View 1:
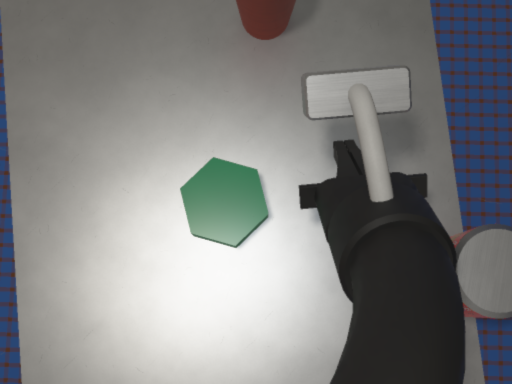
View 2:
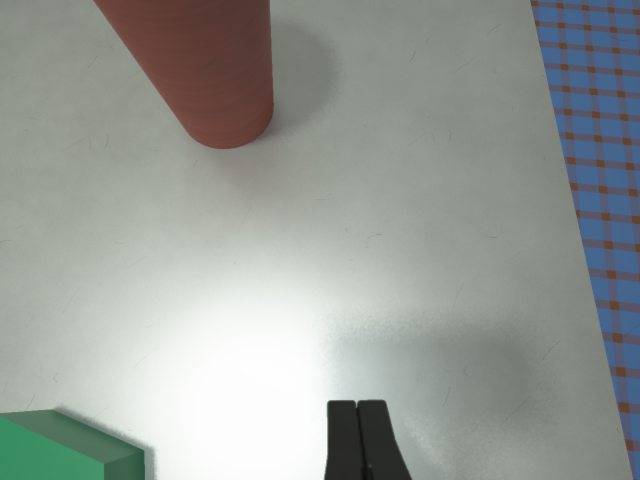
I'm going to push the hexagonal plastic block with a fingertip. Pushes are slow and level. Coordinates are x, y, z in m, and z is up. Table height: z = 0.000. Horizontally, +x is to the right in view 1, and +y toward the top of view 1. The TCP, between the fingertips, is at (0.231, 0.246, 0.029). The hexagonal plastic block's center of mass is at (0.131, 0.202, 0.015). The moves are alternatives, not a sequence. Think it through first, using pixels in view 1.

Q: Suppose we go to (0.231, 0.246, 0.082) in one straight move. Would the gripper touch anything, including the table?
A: Path of the gripper's tip: (343, 148) to (351, 134)
Height above the table: 0.029 m to 0.082 m
Nothing is in the way.
Answer: No.

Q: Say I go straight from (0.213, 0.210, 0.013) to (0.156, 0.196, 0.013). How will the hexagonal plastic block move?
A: Center of mass: (224, 203)
Path: (320, 194) to (254, 211)
Looking along the push, its line passes 0.012 m left of the center of mass.
Pushing on the left turns it clockwise.
Answer: It slides, and turns clockwise by about 15° (seen from above).

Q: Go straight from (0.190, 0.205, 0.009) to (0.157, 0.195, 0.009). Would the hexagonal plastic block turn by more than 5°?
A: Center of mass: (224, 203)
Path: (294, 201) to (255, 212)
Looking along the push, its line passes 0.014 m left of the center of mass.
Pushing on the left turns it clockwise.
Answer: Yes.

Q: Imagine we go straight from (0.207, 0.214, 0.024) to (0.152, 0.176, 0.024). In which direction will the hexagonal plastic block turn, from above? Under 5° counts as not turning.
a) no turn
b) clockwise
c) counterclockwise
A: Center of mass: (224, 203)
Path: (315, 187) to (249, 233)
Looking along the push, its line passes 0.033 m left of the center of mass.
Pushing on the left turns it clockwise.
Answer: b

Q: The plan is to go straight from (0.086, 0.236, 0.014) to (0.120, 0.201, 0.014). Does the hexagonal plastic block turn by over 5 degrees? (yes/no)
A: Center of mass: (224, 203)
Path: (172, 163) to (211, 204)
Looking along the push, its line passes 0.008 m right of the center of mass.
Pushing on the right turns it counterclockwise.
Answer: yes
